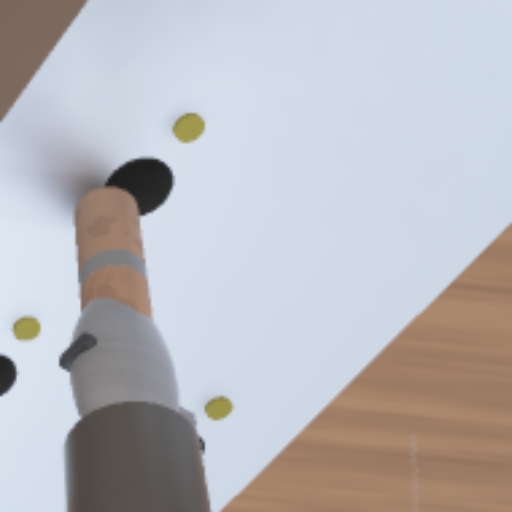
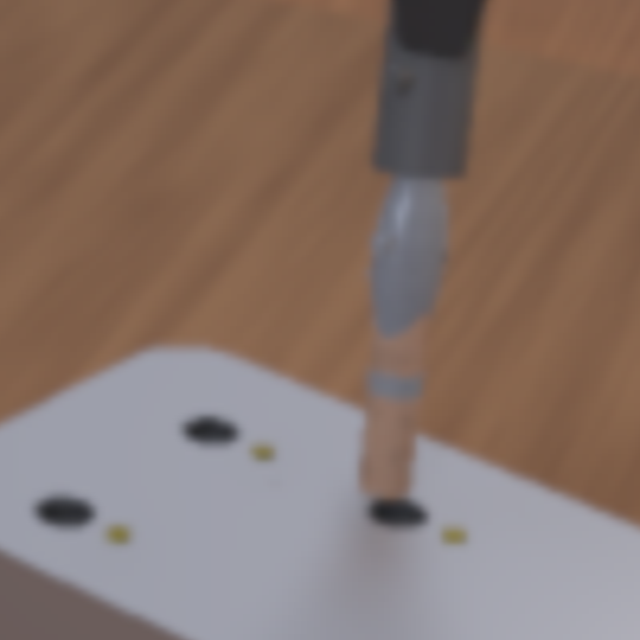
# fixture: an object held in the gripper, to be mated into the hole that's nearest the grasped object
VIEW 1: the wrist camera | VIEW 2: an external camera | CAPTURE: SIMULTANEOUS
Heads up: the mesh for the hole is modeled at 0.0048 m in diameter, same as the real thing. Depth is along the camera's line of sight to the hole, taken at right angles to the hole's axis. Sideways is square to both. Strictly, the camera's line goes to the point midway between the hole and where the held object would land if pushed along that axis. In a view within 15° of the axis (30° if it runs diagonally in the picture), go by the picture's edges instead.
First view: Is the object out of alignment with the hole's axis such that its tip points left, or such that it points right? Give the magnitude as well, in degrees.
right, 11.4°
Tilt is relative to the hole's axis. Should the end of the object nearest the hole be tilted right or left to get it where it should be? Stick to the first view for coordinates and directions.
left
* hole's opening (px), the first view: [138, 188]
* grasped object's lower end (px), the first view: [105, 211]
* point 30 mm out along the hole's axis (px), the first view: [312, 472]
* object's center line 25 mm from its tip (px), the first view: [130, 446]
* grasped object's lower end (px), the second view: [383, 490]
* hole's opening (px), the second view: [397, 513]
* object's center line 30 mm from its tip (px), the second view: [425, 109]
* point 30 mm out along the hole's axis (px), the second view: [440, 157]
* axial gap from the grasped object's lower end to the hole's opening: 0.6 mm
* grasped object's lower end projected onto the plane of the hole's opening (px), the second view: [383, 497]
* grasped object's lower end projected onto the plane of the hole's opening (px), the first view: [103, 207]
